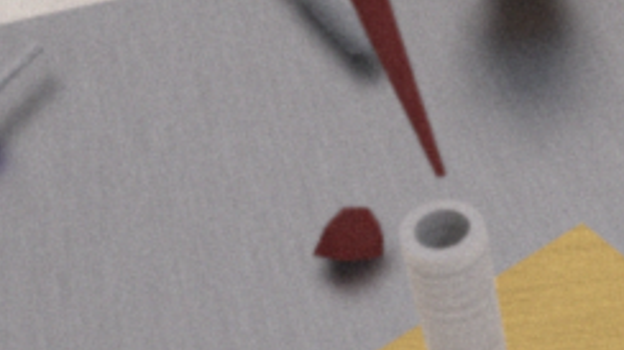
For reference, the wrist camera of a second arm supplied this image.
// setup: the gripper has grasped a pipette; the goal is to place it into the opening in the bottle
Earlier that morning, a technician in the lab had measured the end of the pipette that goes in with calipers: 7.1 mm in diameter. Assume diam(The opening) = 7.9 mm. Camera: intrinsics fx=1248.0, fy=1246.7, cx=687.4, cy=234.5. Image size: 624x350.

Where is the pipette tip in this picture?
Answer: (441, 174)

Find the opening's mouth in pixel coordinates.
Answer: (441, 228)

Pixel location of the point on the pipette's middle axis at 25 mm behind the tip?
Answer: (378, 19)

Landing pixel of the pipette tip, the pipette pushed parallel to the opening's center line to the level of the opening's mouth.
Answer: (453, 234)

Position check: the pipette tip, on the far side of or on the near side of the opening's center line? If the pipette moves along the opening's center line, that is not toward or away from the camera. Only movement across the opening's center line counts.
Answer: near side

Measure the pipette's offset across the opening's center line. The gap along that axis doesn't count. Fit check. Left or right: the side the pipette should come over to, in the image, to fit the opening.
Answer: Left

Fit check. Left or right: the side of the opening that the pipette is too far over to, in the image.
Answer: Right
